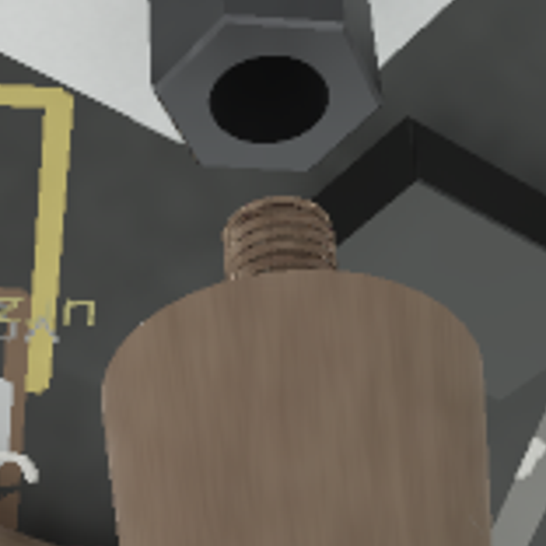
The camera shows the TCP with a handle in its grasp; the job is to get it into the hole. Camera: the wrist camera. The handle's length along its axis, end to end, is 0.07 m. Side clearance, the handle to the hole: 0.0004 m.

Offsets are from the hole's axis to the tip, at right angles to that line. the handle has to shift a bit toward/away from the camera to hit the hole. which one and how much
toward, 2 mm
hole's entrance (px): [268, 100]
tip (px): [277, 231]
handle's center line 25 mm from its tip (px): [303, 526]
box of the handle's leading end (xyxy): [223, 194, 331, 267]
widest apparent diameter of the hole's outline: 120 px
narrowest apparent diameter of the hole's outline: 87 px
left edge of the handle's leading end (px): [224, 236]
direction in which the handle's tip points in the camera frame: [-0.04, -0.83, 0.55]
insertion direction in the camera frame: [-0.04, -0.83, 0.55]

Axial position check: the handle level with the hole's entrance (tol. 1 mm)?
no
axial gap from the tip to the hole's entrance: 11 mm
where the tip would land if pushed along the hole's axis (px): [268, 124]
